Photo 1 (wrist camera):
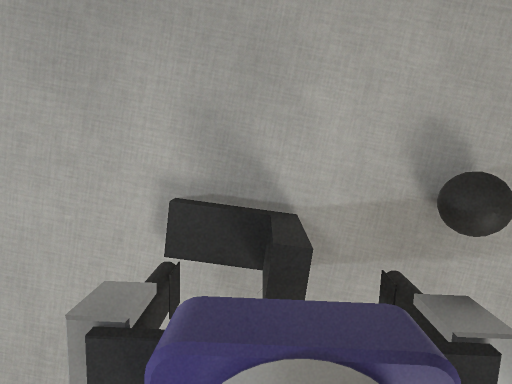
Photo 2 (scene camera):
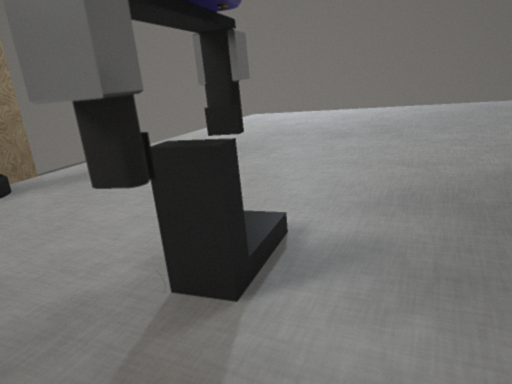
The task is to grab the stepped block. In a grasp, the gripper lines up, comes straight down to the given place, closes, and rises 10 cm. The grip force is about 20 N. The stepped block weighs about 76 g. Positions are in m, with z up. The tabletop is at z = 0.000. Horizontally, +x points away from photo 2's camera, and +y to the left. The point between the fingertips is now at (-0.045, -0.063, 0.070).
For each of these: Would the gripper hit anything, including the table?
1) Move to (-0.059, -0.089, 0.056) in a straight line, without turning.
No
